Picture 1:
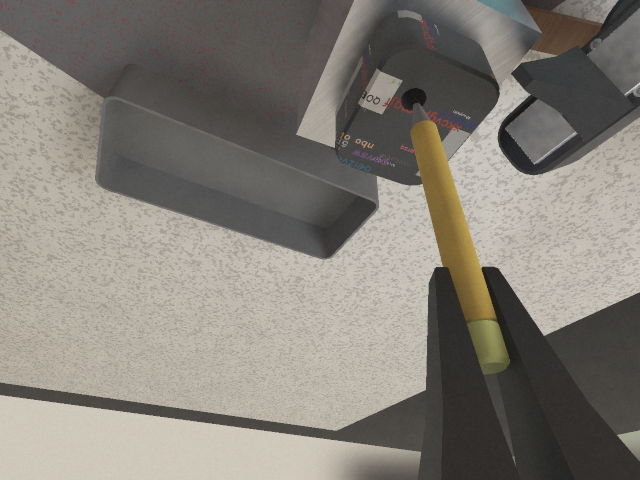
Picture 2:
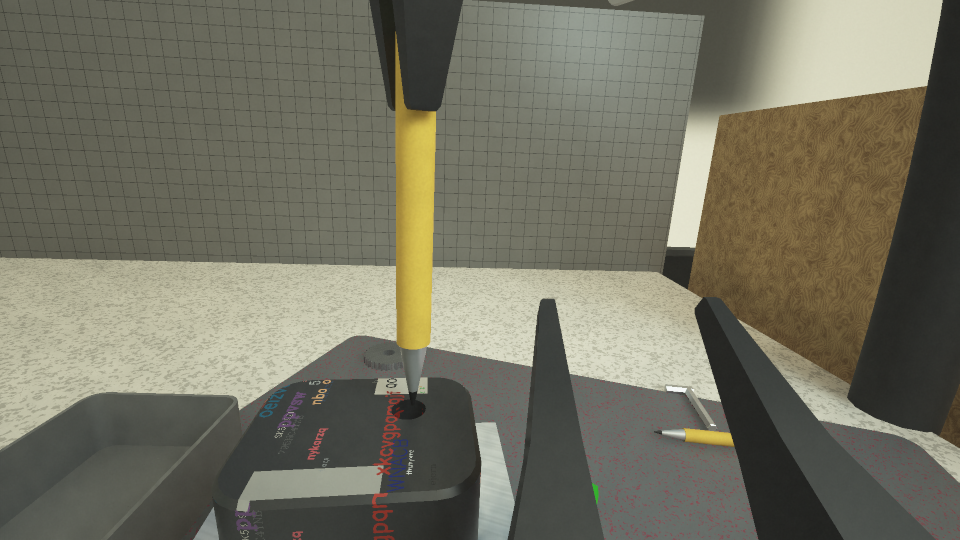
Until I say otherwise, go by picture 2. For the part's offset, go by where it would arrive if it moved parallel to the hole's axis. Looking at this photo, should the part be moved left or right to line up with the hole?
It should be moved left.
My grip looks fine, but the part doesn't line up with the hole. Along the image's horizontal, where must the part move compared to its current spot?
To the left of it.
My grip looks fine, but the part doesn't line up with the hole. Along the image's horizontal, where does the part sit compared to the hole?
To the right of it.
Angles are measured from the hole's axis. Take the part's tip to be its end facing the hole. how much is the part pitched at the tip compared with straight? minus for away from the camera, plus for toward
-2.5°
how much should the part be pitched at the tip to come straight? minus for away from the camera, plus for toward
+2.5°
